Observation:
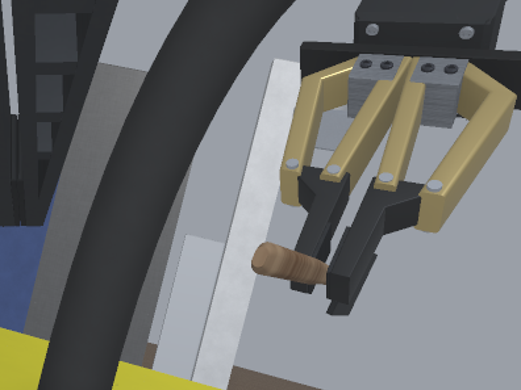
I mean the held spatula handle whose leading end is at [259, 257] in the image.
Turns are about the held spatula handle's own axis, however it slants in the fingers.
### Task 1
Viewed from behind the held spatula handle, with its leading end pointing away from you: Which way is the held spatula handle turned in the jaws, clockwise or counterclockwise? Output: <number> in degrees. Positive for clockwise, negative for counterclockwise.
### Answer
-9
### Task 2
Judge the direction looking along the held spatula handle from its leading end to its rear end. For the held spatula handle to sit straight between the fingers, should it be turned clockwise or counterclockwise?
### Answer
Counterclockwise
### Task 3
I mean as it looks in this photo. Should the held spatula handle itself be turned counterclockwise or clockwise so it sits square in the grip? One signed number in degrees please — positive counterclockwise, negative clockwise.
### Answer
9
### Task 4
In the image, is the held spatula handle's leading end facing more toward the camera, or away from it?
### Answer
Toward
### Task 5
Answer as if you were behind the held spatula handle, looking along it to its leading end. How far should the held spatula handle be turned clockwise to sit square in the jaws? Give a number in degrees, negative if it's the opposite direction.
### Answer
9
